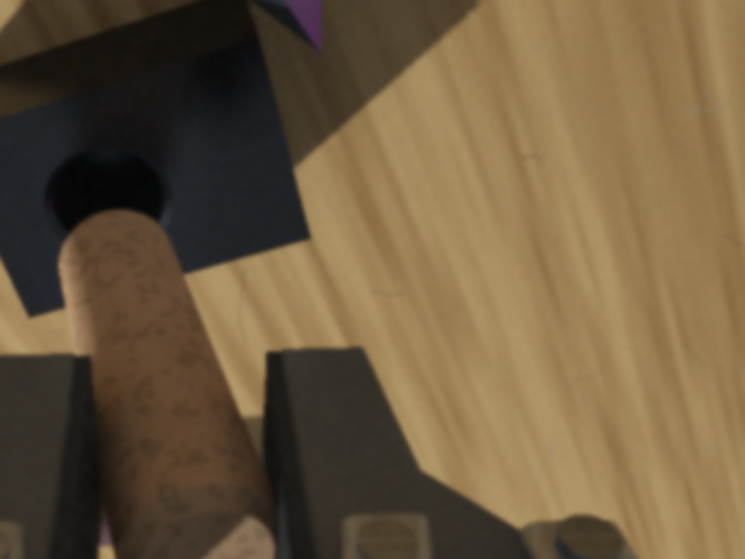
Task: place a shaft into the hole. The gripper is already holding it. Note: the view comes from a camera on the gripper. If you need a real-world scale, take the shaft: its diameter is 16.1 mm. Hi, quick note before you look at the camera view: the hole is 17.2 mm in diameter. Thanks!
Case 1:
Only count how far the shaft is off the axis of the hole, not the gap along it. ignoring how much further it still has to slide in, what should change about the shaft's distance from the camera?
make it closer
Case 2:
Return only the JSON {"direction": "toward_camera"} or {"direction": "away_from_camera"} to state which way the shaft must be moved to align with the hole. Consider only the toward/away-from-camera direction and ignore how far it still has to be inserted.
{"direction": "toward_camera"}
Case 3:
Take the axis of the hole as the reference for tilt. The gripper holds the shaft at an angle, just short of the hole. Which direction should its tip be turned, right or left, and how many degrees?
Right, 8 degrees
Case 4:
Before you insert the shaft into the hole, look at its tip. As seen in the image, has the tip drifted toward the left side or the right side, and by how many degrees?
The left side, 8 degrees
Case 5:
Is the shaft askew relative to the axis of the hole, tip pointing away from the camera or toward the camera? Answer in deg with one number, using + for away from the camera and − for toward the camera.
4
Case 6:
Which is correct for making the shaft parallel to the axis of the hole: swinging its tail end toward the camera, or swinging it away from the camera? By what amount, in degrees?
away, 4 deg
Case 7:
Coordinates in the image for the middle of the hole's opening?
(108, 204)
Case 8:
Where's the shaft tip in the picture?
(115, 256)
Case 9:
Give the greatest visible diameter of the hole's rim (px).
114 px
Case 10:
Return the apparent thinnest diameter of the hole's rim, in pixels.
99 px
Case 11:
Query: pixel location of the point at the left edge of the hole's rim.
(51, 203)
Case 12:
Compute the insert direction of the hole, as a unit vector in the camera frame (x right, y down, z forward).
[-0.04, -0.58, 0.81]
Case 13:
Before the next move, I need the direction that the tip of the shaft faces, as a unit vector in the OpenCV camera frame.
[-0.18, -0.52, 0.83]
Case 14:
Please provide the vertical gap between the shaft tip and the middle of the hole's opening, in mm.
12.5 mm
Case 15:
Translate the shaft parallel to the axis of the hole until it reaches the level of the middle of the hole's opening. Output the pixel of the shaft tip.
(115, 213)
